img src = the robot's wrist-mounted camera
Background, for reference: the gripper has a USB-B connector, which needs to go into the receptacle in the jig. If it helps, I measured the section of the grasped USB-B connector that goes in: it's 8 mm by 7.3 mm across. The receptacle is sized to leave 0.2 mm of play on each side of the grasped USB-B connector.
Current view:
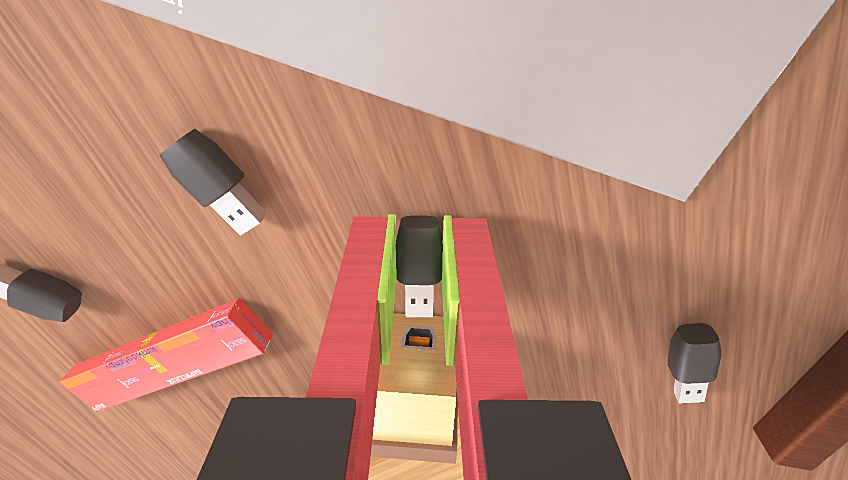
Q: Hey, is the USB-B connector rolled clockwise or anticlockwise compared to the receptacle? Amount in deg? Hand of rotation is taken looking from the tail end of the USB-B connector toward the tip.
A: anticlockwise, 4 deg
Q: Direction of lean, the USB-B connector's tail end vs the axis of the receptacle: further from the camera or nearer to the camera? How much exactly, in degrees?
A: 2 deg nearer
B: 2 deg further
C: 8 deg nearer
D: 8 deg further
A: D
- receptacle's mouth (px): (419, 337)
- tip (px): (419, 310)
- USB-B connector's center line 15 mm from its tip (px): (419, 266)
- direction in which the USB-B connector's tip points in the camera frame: [0.00, 0.90, 0.43]
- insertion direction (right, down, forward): [-0.02, 0.84, 0.55]
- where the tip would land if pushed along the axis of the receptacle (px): (419, 337)
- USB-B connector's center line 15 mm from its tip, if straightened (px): (420, 270)
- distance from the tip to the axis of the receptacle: 0.01 cm
